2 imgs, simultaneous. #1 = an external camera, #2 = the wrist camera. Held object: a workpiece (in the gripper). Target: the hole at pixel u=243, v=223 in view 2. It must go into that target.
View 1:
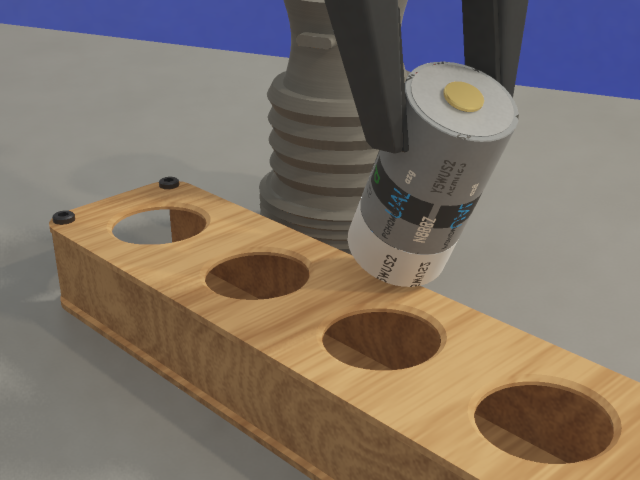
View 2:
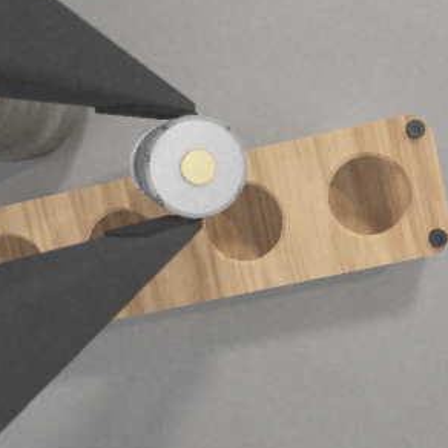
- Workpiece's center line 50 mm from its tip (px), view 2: (197, 167)
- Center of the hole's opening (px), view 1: (381, 334)
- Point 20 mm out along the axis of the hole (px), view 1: (382, 256)
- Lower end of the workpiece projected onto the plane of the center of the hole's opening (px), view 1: (395, 273)
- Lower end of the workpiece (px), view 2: (170, 165)
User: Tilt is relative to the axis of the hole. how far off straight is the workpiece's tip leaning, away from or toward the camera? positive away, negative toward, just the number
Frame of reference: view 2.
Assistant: +25°
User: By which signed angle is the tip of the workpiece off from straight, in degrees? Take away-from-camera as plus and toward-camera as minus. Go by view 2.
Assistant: +25°
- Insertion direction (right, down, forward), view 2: [0.08, -0.08, 0.99]
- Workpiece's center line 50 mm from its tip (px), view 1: (462, 98)
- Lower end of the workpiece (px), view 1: (396, 247)
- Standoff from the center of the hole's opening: 7 mm
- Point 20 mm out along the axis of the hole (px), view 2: (230, 231)
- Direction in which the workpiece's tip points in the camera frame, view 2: [-0.37, -0.06, 0.93]
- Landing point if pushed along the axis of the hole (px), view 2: (177, 164)
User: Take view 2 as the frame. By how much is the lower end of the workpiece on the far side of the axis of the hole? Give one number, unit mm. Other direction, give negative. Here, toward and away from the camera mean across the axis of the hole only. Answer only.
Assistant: 16
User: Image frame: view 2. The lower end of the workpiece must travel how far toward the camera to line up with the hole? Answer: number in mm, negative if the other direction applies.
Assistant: 16
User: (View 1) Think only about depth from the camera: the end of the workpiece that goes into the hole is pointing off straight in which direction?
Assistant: Away from the camera
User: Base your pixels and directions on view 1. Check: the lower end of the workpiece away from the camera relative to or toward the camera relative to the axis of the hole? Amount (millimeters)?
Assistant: Away, 31 mm
